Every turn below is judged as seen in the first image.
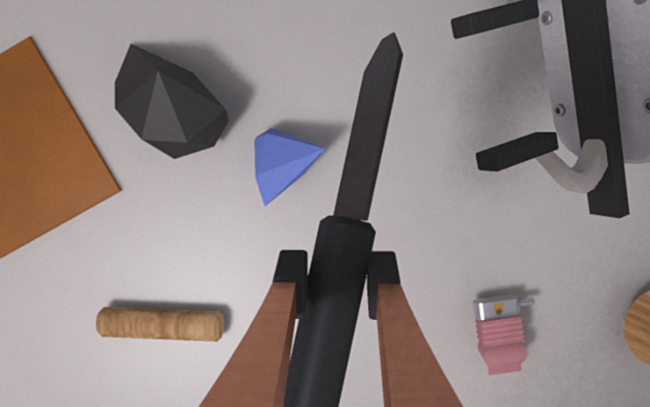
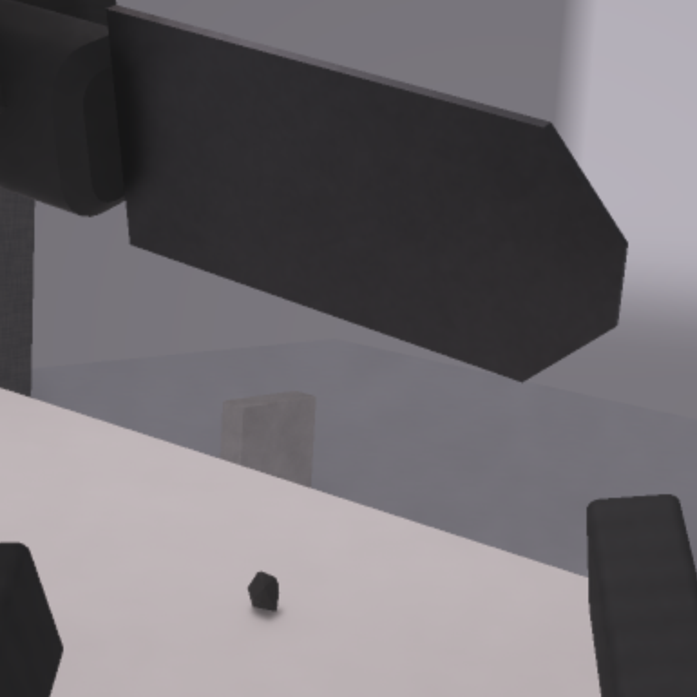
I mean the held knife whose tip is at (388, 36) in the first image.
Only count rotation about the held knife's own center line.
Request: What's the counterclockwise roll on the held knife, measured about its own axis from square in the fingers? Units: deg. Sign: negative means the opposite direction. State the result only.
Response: -21
